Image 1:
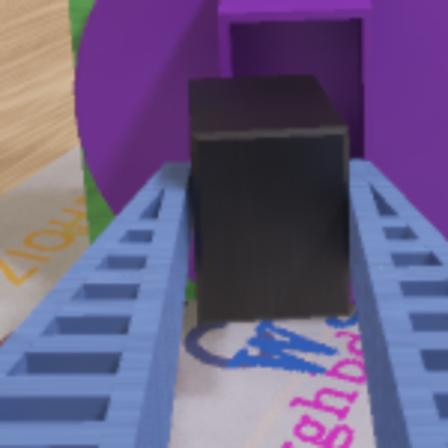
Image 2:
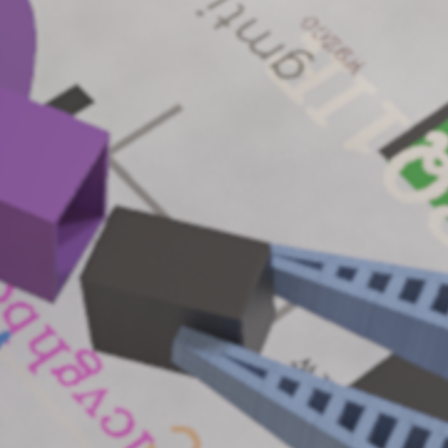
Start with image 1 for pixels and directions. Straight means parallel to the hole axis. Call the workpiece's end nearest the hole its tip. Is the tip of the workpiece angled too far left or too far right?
Too far left
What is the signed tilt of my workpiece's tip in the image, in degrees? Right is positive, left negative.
-5°
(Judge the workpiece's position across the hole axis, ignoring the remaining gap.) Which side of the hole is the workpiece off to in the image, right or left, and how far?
Left, 9.3 mm
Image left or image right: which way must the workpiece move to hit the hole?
Image right
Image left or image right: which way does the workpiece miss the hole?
Image left
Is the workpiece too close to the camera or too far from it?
Too far
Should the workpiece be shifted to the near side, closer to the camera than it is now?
Yes
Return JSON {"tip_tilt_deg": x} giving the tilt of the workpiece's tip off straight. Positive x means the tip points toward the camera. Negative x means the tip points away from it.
{"tip_tilt_deg": -8}
